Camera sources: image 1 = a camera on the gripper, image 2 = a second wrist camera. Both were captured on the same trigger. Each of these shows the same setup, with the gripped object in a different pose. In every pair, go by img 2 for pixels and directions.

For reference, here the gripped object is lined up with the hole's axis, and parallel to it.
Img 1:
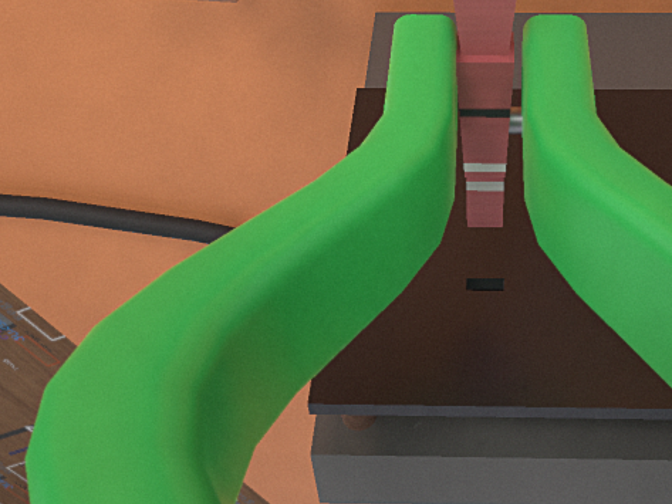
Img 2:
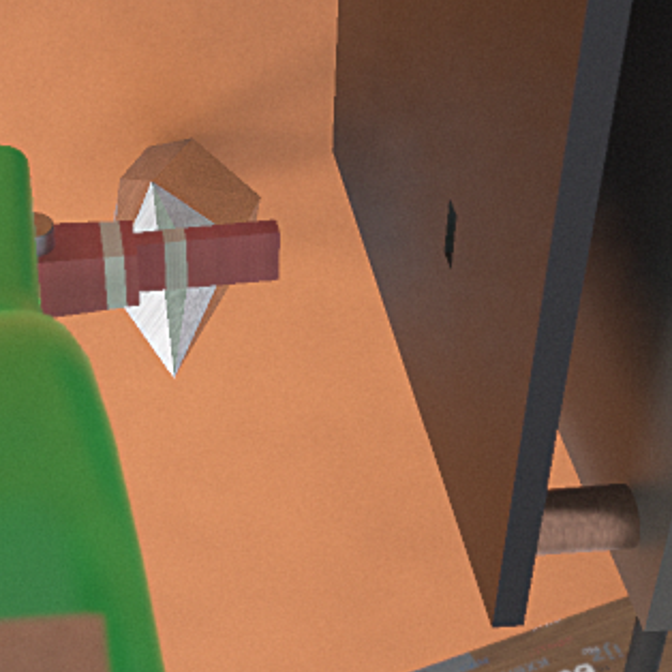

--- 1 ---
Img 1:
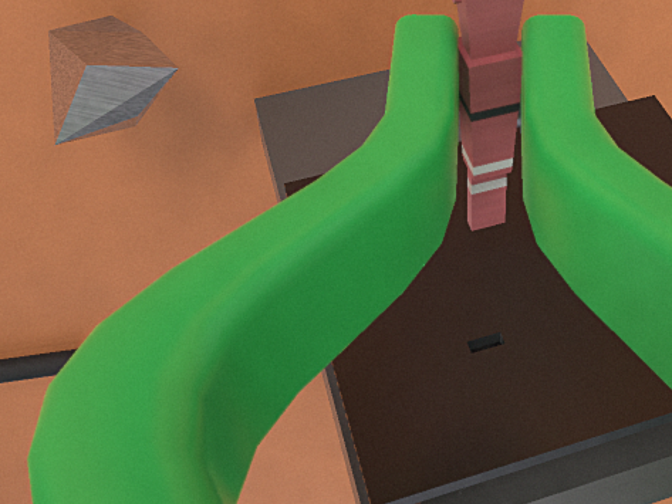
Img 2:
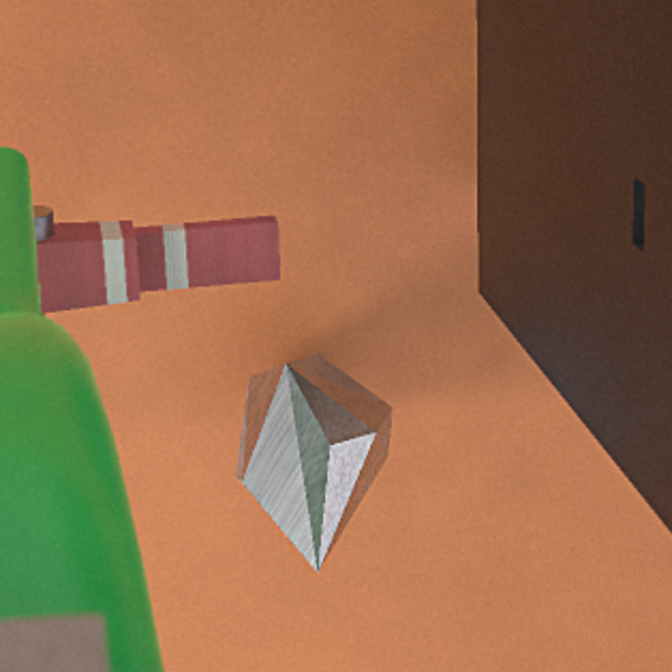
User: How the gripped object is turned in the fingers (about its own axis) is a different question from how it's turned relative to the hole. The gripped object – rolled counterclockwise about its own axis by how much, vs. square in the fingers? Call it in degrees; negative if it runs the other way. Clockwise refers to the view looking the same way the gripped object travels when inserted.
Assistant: +20
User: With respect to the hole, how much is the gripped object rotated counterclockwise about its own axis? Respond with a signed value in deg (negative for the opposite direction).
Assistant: 0
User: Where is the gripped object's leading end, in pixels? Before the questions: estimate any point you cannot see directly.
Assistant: (278, 247)
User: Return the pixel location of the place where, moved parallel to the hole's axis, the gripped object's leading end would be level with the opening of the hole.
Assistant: (638, 214)
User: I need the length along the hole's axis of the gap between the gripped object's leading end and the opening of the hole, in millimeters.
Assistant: 27

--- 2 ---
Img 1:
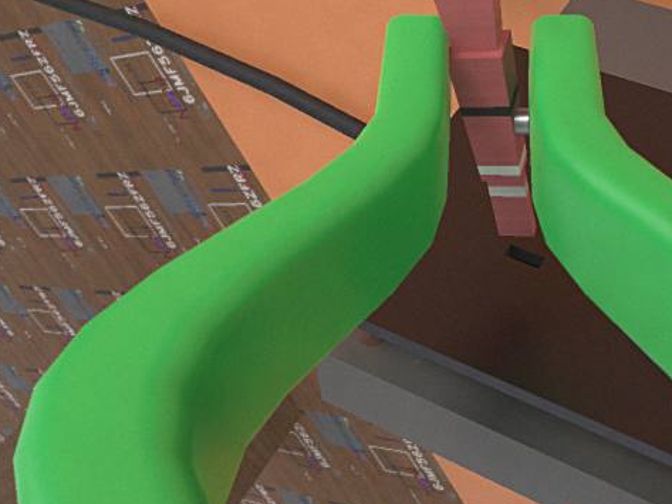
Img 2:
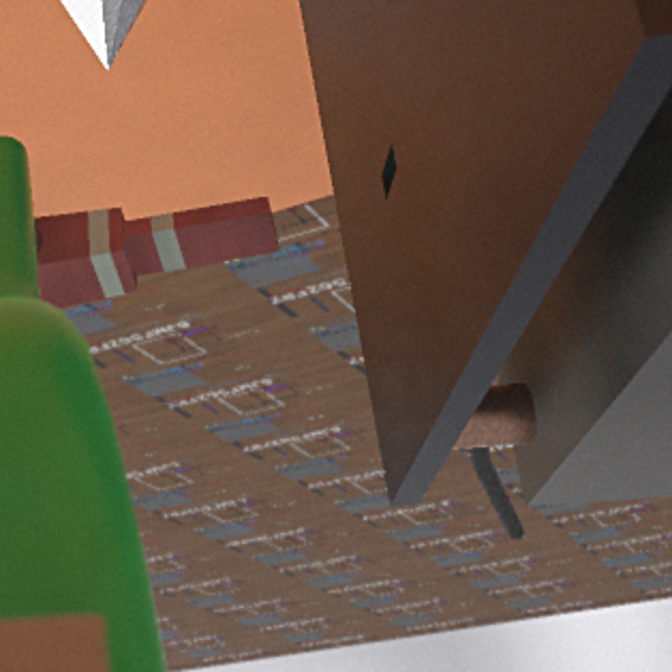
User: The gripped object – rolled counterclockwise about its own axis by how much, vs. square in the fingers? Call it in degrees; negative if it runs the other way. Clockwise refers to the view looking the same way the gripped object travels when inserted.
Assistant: -12
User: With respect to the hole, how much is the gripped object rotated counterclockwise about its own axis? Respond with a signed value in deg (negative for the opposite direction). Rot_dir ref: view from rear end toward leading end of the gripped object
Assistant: +15
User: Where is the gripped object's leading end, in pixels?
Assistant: (273, 224)
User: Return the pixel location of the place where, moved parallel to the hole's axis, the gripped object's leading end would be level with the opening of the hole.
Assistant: (398, 212)
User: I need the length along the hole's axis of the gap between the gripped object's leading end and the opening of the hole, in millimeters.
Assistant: 9
